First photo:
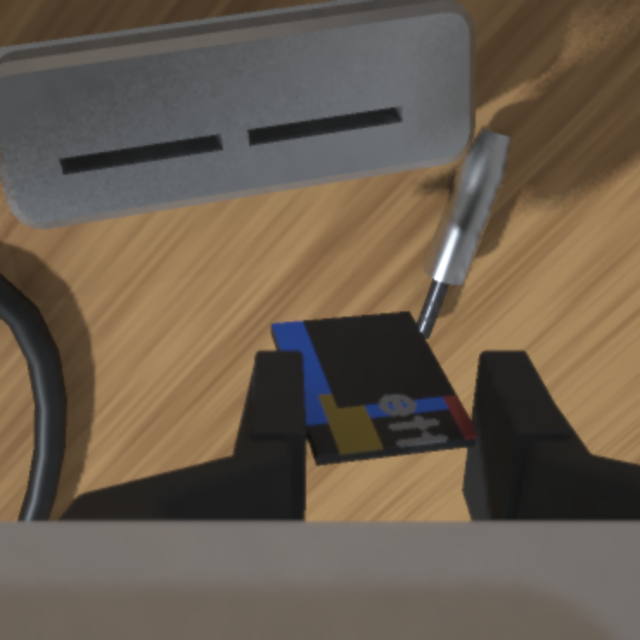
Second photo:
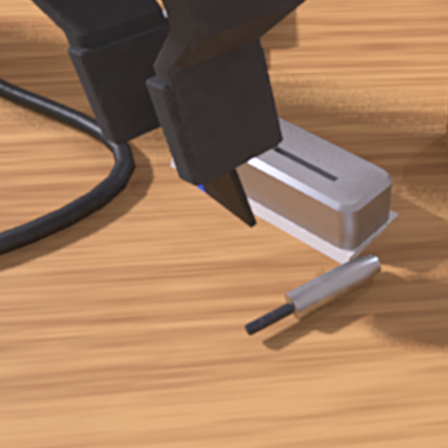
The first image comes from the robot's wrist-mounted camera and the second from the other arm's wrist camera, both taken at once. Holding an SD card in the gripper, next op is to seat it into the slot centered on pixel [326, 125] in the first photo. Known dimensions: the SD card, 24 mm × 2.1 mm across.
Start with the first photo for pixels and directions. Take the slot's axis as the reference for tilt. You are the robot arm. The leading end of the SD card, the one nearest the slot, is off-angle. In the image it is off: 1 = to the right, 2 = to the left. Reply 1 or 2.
2
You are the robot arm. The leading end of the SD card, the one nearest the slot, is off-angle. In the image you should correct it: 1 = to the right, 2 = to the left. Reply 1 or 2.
1
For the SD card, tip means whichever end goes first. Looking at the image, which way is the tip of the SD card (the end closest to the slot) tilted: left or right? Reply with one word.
left
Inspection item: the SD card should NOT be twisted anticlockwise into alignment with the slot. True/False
False
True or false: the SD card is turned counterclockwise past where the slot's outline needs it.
False
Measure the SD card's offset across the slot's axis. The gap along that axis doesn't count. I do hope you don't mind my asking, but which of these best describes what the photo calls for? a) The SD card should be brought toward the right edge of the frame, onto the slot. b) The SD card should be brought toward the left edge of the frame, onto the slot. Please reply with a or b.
b
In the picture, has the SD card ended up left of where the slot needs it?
No
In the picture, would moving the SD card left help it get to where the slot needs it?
Yes
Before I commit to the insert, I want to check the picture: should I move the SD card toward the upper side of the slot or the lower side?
Move it toward the upper side in the picture.
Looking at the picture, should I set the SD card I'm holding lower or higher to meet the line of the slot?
higher
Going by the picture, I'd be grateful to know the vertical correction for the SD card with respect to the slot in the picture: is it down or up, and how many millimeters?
Up, 31.1 mm
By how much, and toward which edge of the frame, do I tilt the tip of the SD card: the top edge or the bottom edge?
12.7° toward the bottom edge
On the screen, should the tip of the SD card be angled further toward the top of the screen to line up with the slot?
No
